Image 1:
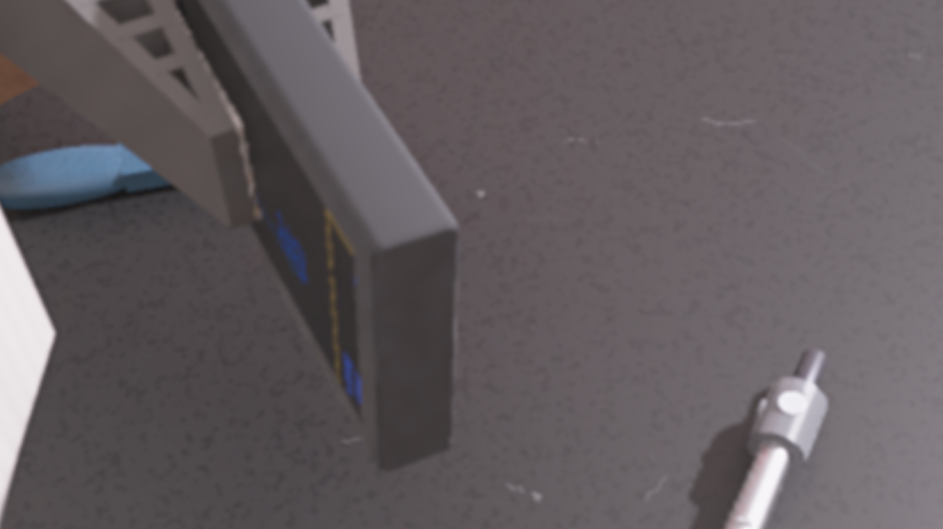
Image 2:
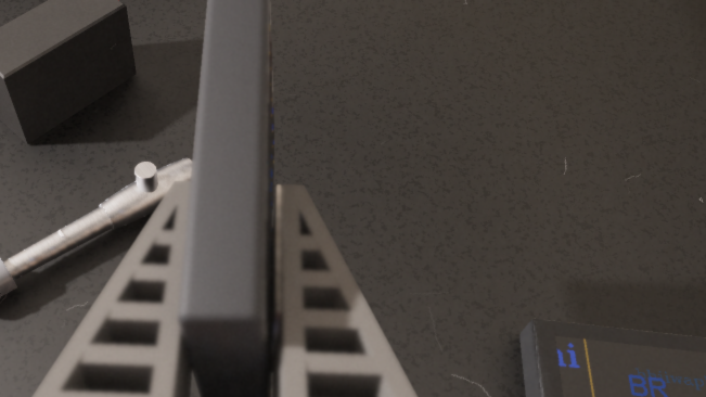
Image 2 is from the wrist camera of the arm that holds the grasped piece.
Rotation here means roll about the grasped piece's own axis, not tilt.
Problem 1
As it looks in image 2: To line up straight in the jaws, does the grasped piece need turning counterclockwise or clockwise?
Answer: clockwise

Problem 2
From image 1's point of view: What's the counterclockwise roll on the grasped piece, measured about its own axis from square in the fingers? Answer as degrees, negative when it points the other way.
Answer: -5

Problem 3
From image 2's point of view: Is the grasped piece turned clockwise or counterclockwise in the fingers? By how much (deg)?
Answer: 5° counterclockwise
